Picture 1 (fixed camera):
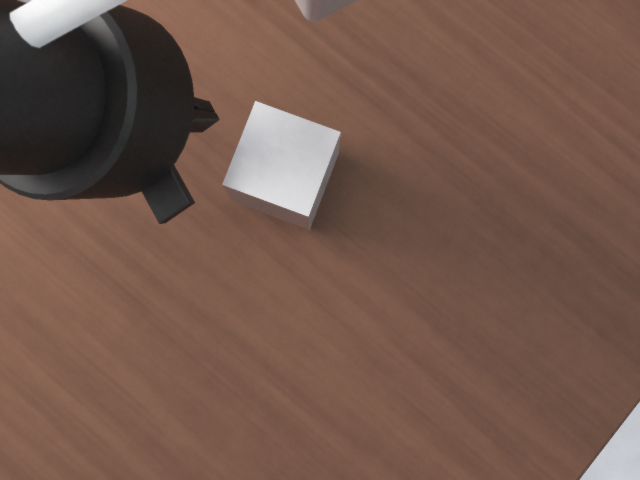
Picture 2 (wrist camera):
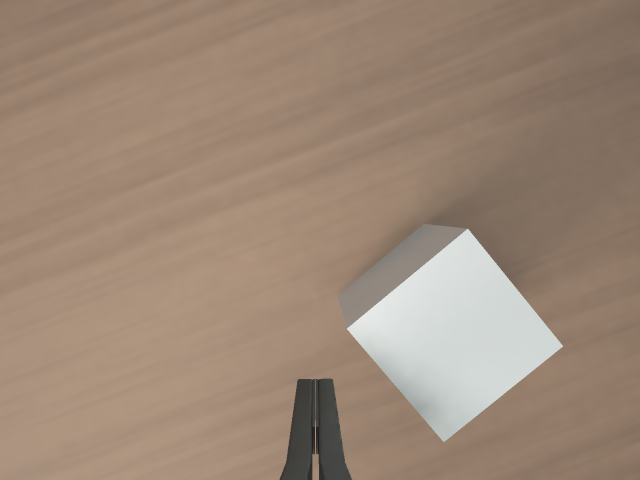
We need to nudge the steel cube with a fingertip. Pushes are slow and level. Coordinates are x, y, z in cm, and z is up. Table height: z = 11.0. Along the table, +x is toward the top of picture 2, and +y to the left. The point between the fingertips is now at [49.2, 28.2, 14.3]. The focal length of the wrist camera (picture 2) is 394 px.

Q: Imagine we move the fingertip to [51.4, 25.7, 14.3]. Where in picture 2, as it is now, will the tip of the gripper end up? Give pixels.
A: [389, 326]

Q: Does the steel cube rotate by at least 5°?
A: Yes.

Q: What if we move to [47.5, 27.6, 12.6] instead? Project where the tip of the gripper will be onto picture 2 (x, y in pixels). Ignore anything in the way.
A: [329, 413]

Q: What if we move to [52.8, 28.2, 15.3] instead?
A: [315, 293]
